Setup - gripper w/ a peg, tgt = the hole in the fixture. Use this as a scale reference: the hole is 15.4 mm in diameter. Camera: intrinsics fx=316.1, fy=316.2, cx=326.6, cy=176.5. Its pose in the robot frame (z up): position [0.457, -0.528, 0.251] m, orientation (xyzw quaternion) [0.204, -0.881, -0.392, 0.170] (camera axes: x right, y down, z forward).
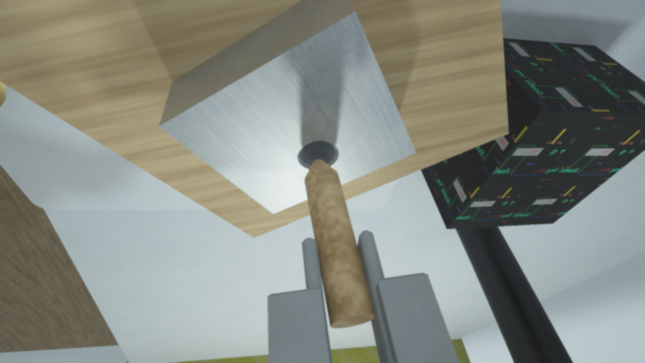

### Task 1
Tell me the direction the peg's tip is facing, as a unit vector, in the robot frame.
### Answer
[0.07, -0.03, -1.00]

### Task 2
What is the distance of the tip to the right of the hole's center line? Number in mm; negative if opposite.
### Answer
-0.6

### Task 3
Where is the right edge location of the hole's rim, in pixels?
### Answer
(335, 153)

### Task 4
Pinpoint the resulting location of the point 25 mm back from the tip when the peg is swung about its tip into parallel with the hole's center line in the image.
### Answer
(325, 209)

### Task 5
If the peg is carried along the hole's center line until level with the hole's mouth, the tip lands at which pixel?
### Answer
(317, 161)

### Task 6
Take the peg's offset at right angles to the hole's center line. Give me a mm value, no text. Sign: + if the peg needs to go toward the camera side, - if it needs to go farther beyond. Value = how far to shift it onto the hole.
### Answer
3.4

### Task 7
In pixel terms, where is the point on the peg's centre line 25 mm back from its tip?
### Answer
(328, 211)

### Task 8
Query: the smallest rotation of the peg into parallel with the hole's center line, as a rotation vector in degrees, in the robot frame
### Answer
[2, 4, 0]

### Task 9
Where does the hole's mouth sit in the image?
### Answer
(318, 156)

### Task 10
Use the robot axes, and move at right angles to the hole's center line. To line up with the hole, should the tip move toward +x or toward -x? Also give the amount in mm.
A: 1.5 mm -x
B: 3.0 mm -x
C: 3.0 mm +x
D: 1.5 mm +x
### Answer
D

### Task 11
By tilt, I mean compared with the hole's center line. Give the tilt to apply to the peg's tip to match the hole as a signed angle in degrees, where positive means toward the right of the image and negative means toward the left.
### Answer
+2.5°

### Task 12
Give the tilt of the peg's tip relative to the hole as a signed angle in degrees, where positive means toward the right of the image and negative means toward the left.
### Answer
-2.5°

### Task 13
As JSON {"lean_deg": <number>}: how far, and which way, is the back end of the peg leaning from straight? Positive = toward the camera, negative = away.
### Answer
{"lean_deg": -3.7}

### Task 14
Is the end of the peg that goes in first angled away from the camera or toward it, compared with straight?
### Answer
toward

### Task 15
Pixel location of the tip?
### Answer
(317, 162)

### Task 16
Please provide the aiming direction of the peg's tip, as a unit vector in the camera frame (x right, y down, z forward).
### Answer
[-0.19, -0.79, 0.58]

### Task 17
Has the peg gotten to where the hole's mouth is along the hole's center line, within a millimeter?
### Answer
Yes
